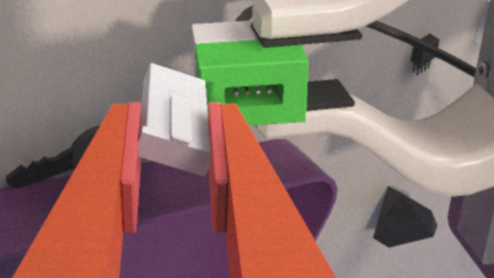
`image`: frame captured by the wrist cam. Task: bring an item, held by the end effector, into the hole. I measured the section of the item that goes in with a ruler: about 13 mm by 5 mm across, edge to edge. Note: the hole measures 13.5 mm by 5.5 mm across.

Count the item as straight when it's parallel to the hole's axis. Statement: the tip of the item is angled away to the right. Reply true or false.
true
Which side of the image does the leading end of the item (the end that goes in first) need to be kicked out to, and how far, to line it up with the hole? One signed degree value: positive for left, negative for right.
3°
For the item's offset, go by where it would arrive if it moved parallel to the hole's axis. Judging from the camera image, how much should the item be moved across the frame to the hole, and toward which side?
17 mm toward the right
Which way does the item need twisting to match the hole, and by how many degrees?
Counterclockwise, 23°
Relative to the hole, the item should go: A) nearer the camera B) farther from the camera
B
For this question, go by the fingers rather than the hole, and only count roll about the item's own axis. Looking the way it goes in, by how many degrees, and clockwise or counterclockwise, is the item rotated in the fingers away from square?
It's rotated 21° clockwise away from square.
